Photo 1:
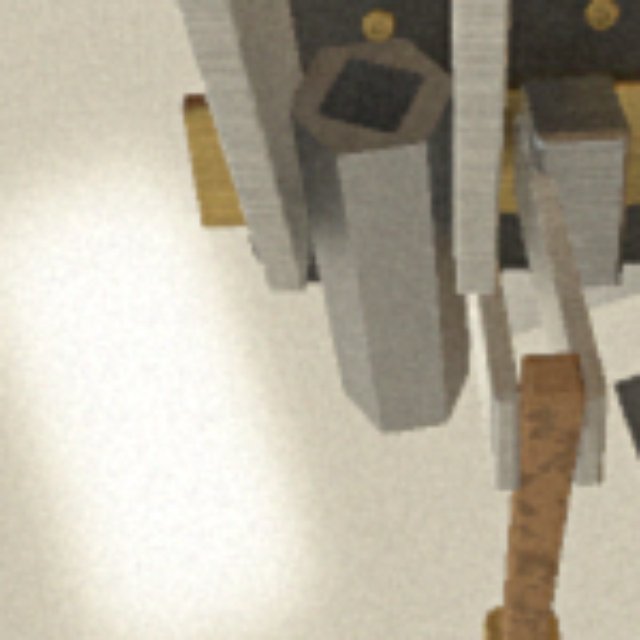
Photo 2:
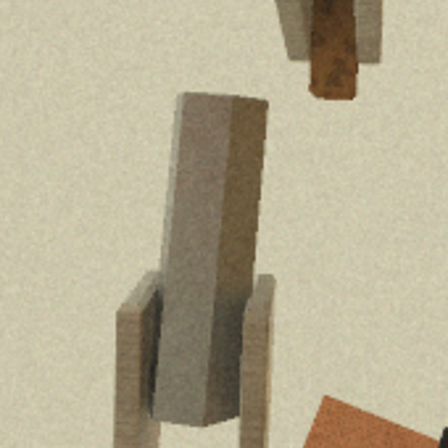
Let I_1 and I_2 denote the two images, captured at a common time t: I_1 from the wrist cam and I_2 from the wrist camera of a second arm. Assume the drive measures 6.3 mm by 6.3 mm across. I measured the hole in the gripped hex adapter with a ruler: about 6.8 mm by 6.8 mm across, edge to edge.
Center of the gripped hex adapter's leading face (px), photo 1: (406, 383)
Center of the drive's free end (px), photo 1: (553, 374)
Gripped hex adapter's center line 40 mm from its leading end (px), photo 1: (374, 118)
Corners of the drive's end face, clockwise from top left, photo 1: (526, 355), (575, 352), (581, 394), (531, 397)
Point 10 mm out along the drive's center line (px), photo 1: (560, 320)
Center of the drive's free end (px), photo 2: (333, 98)
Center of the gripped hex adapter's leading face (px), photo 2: (222, 96)
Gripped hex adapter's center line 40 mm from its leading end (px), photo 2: (194, 389)
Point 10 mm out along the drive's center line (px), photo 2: (329, 170)
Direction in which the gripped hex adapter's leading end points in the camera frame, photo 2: [0.08, -0.99, 0.10]
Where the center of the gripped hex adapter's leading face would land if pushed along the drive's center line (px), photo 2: (222, 94)
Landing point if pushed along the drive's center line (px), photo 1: (407, 384)
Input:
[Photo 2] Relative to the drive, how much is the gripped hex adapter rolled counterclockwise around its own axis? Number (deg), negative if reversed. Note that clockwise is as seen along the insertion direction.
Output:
-24
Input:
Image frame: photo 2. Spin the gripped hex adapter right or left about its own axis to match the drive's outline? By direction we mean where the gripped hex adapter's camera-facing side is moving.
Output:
Left
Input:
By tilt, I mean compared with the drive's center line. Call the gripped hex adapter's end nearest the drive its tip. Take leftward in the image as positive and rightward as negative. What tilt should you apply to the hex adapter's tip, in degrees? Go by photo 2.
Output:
2°
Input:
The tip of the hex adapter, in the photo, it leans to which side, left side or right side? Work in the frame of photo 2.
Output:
right
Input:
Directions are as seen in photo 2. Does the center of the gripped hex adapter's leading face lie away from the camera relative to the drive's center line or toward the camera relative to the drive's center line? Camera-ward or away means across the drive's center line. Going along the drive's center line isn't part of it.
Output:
Away
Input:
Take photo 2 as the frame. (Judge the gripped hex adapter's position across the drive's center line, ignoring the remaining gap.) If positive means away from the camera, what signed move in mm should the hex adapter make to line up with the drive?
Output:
-2.5 mm
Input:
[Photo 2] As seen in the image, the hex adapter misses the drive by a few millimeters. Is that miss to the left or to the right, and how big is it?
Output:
To the left, 15.4 mm
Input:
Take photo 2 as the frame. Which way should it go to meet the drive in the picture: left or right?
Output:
Right
